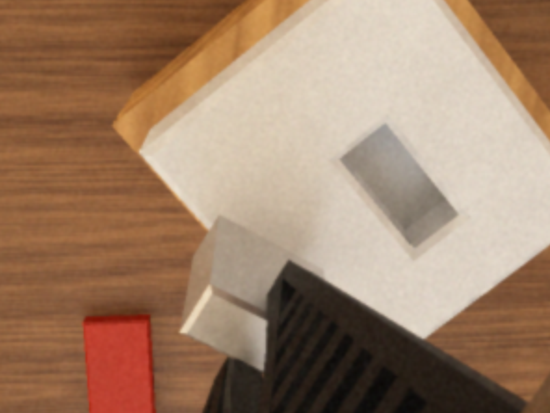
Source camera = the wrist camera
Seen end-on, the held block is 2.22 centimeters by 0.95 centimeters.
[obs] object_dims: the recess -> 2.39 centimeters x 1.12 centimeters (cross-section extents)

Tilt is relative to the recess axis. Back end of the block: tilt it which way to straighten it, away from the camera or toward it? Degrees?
Toward the camera, 3°
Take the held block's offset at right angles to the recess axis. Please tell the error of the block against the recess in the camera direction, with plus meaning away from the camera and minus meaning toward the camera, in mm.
+5.4 mm
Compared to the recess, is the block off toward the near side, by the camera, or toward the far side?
Toward the far side, 5.4 mm.
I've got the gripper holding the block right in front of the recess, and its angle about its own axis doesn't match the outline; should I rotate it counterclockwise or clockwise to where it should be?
Rotate it 20° clockwise.
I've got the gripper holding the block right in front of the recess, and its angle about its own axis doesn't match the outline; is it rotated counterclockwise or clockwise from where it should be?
It's rotated 20° counterclockwise from where it should be.
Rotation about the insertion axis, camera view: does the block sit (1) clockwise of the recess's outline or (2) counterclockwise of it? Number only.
2
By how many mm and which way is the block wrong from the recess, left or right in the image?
29.0 mm left
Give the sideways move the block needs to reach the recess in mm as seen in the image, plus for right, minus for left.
+29.0 mm
